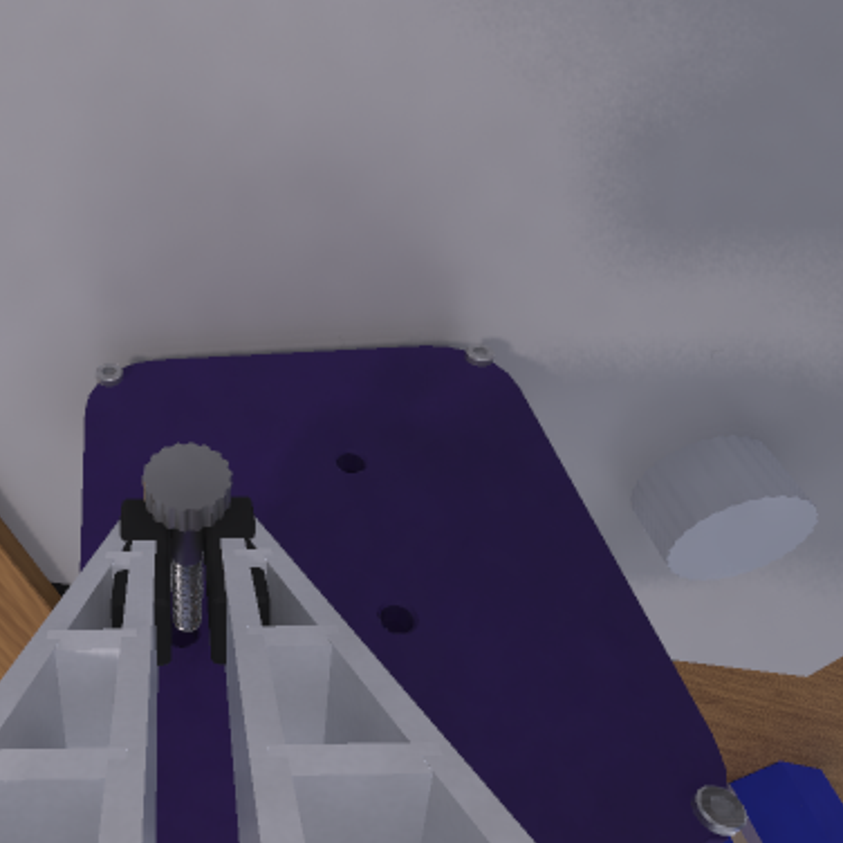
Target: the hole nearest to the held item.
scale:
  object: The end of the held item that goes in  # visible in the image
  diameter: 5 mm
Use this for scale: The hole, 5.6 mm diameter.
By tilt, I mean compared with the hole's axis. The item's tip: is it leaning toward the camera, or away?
away
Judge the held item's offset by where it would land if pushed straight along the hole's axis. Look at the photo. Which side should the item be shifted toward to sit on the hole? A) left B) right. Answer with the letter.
A
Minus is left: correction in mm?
-1.0 mm
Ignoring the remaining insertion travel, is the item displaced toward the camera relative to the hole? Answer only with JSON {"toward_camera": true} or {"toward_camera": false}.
{"toward_camera": false}
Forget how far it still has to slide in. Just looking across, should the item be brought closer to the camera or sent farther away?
closer
